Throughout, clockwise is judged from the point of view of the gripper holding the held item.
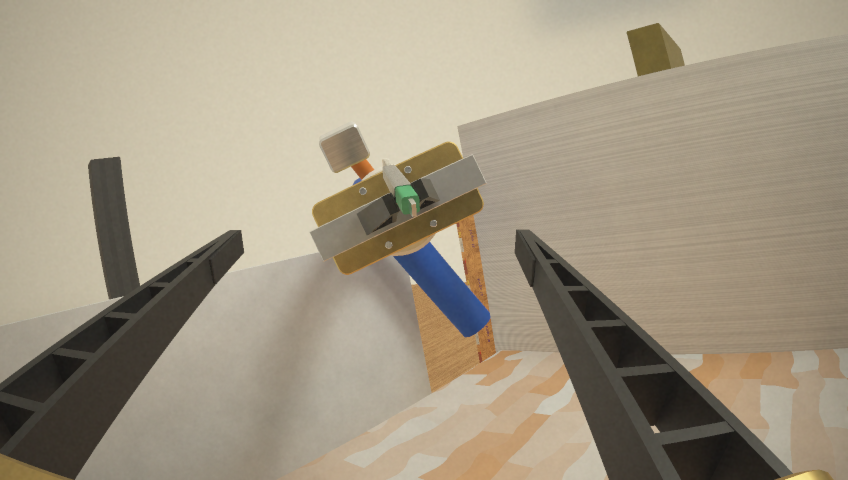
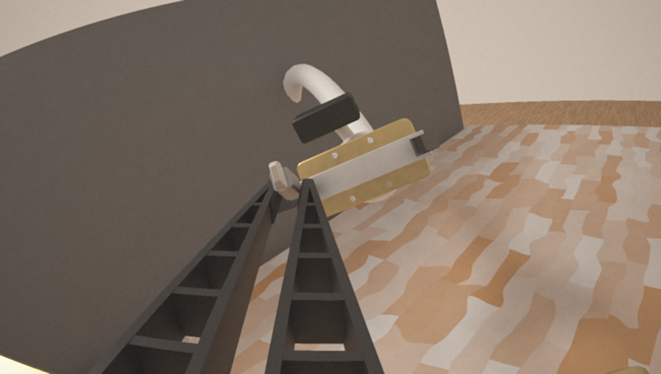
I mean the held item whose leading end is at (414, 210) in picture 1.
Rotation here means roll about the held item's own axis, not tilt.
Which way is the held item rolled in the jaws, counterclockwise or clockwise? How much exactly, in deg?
counterclockwise, 18°
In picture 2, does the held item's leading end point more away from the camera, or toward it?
away
